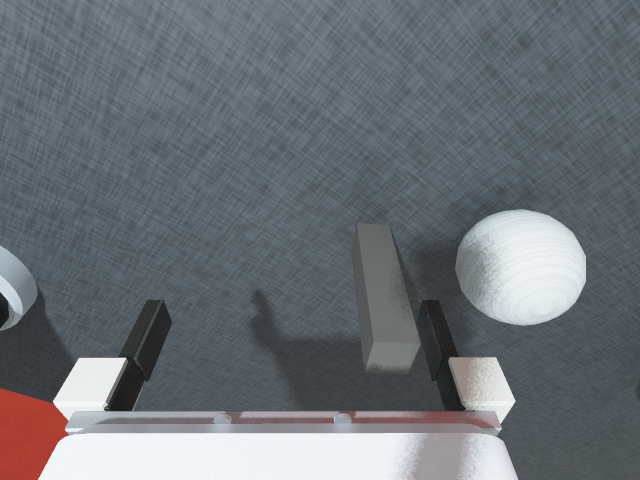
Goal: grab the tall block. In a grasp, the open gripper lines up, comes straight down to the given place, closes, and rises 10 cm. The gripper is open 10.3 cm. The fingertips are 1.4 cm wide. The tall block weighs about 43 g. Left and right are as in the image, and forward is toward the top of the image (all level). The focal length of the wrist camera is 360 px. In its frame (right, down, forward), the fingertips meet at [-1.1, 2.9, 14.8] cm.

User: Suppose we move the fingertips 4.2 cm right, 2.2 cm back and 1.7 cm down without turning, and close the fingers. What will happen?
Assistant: It's held firmly, and lifts cleanly.

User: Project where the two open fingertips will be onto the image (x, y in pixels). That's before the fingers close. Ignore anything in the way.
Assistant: [277, 313] and [489, 313]

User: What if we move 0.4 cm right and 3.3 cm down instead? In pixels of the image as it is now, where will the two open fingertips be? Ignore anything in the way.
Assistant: [200, 258] and [413, 258]

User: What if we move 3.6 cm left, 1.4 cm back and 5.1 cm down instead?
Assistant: [140, 257] and [329, 257]
